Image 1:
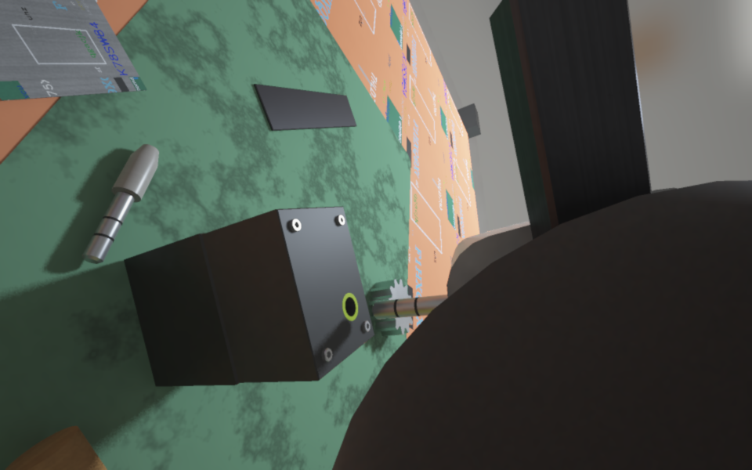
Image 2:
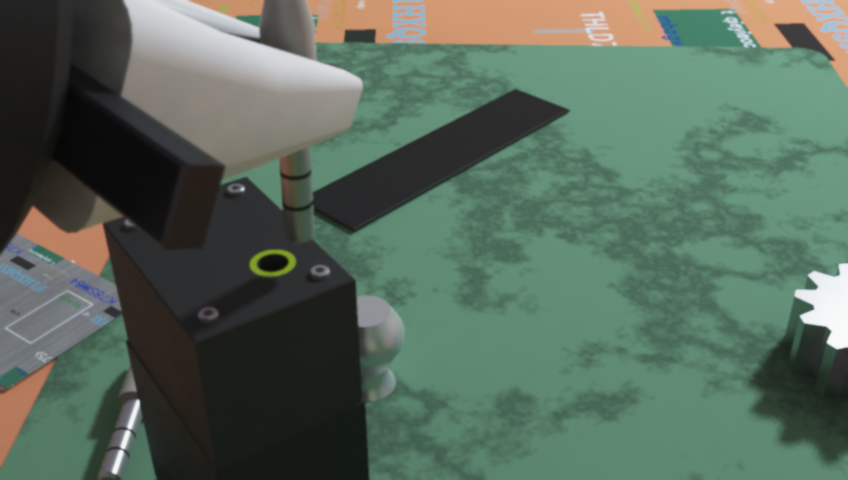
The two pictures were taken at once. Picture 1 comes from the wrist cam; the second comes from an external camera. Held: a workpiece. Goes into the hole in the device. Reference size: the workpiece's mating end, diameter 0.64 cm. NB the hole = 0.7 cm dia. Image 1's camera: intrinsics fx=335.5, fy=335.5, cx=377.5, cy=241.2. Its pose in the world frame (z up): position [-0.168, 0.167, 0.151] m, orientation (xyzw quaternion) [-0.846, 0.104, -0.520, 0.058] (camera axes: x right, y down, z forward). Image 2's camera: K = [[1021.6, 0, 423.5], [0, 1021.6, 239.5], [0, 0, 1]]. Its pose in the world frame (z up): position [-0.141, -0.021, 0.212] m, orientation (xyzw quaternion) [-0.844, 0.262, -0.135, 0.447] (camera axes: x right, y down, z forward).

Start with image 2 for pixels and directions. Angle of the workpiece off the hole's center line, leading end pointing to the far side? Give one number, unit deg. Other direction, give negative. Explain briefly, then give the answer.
If it were straight, the workpiece would be seen about 56° from end-on
It's seen about 54° from end-on
Its rear end leans 56 - 54 = 2° to the near side, so its leading end points to the far side
Answer: 2
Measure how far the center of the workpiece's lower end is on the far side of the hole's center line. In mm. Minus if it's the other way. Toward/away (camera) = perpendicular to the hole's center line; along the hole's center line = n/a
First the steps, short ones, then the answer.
Image 2: leading end at (299, 238), hole at (272, 263)
Image 1: leading end at (375, 310), hole at (350, 306)
Let g be the gap along the axis, d the offset away from image 2's camera, and s the offset to the right in image 2
s ≈ 6.2 mm
In image 2 it looks 4.6 mm out along the axis: 0.82 g + 0.57 d - 0.01 s = 4.6
In image 1 it looks 2.5 mm across the axis (down is positive): -0.98 d + 0.22 s = 2.5
Solving: g = 6.5 mm, d = -1.2 mm
Answer: -1.2
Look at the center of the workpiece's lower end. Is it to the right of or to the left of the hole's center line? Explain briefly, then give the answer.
Leading end at (299, 238), hole at (272, 263)
Gap along the axis ≈ 6.5 mm
Pushed straight in, it lands at (302, 263)
Its miss has a component of 29.0 px right
Scale that way ≈ 4.7 px/mm
Offset = 29.0 / 4.7 = 6.2 mm
Answer: right
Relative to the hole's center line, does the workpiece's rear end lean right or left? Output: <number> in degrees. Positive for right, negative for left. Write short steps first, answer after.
Leading end at (299, 238)
50 mm back along its center line: (286, 16)
If it were straight, that would be at (279, 12)
The difference has a component of 6.2 px right
At about 5.51 px/mm, that's 6.2 / 5.51 = 1.1 mm
Its rear end leans asin(1.1 / 50) = 1° that way, so its leading end points left
Answer: 1
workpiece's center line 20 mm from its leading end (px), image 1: (427, 305)
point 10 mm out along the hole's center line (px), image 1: (374, 303)
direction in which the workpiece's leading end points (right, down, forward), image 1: [-0.88, 0.17, 0.45]
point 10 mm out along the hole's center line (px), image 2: (268, 224)
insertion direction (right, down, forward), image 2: [0.01, 0.83, 0.56]
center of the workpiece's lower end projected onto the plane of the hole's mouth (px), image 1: (359, 312)
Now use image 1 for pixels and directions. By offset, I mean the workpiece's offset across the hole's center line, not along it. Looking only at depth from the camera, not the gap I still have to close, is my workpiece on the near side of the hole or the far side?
It's on the far side.
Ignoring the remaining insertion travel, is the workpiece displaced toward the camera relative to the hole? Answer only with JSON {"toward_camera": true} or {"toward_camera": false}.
{"toward_camera": false}
